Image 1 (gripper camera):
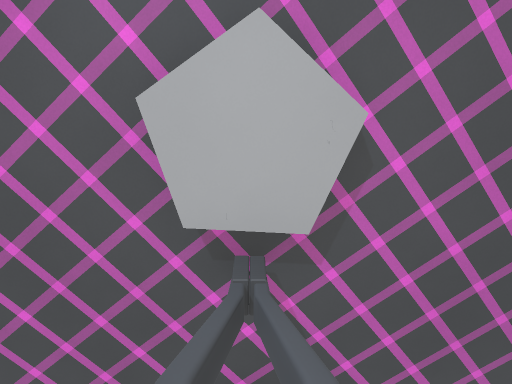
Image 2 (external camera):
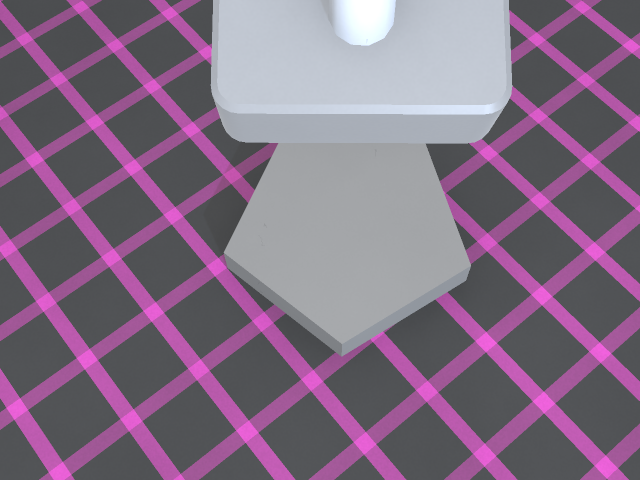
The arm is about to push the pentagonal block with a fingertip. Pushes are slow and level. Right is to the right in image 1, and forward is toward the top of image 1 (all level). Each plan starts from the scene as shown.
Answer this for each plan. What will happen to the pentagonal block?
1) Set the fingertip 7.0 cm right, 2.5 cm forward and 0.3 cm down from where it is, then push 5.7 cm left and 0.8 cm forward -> It slides, and turns clockwise by about 15° (seen from above).
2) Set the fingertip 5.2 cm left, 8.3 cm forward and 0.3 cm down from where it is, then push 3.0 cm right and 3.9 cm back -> It slides, and turns counterclockwise by about 30° (seen from above).
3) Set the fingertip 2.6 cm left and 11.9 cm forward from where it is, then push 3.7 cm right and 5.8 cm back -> It slides, and turns clockwise by about 30° (seen from above).
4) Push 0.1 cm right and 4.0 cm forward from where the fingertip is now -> It slides along with almost no turn.
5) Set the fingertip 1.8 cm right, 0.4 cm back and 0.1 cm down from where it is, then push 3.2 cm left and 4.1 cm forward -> It slides, and turns clockwise by about 20° (seen from above).
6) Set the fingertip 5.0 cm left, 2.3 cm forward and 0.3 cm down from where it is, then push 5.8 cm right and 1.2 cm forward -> It slides, and turns counterclockwise by about 35° (seen from above).
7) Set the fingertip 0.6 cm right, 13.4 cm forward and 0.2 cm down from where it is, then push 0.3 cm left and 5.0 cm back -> It slides along with almost no turn.
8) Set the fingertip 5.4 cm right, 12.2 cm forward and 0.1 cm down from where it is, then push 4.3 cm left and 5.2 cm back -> It slides along with almost no turn.
